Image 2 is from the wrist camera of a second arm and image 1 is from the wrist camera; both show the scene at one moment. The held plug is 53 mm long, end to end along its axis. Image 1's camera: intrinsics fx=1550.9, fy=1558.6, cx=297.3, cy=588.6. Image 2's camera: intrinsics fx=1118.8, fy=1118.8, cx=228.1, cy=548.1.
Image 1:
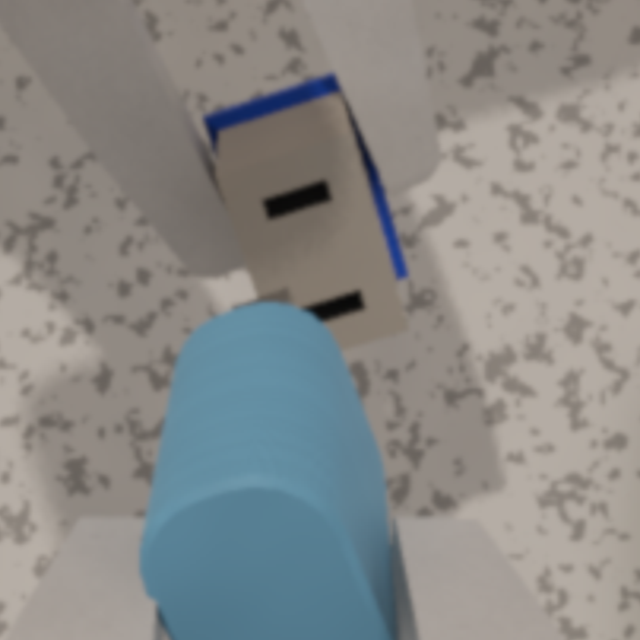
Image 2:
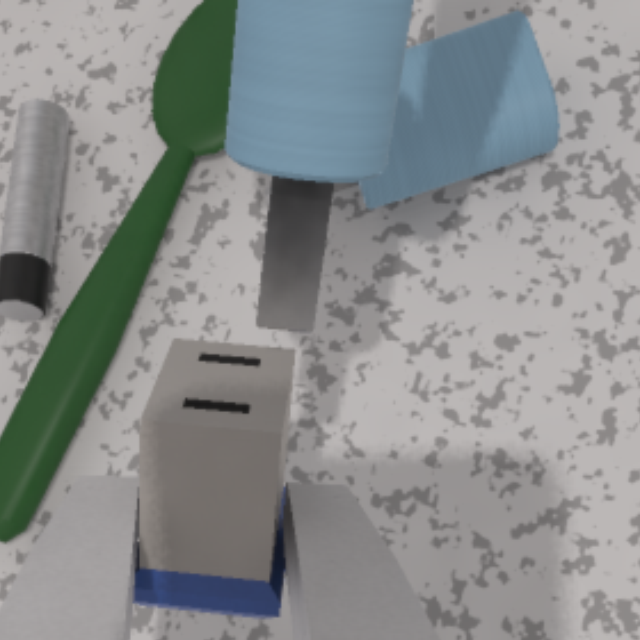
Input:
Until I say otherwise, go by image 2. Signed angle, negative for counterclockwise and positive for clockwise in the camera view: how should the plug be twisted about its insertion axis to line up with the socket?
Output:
3°
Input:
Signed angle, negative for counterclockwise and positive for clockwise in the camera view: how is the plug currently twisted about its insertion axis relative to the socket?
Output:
-3°
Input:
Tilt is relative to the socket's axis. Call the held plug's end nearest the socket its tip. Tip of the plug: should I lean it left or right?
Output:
Right.
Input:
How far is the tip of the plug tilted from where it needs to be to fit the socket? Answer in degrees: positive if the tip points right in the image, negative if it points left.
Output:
-2°
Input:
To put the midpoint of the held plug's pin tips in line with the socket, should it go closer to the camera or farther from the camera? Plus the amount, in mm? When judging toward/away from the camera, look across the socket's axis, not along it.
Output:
Closer, 6.9 mm
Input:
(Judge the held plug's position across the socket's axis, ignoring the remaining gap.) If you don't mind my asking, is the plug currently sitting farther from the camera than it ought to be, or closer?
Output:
farther
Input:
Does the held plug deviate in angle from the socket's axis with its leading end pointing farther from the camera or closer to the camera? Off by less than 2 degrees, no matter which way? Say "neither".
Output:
neither
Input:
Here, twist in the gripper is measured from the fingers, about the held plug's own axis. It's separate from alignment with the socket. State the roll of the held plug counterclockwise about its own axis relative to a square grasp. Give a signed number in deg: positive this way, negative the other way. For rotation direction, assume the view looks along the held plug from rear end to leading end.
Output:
22
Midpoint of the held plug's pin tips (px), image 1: (284, 354)
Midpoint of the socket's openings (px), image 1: (314, 255)
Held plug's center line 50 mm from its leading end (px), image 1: (273, 603)
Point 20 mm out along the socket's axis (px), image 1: (322, 322)
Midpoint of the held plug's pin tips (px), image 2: (285, 308)
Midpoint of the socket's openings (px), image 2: (223, 381)
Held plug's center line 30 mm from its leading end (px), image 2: (320, 22)
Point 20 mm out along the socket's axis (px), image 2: (232, 202)
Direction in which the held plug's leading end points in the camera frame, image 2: [-0.09, 0.84, 0.53]
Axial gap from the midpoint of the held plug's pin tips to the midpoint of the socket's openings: 6.4 mm
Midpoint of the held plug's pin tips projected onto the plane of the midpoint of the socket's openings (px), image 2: (280, 361)
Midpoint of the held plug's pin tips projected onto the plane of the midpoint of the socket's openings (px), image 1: (283, 332)
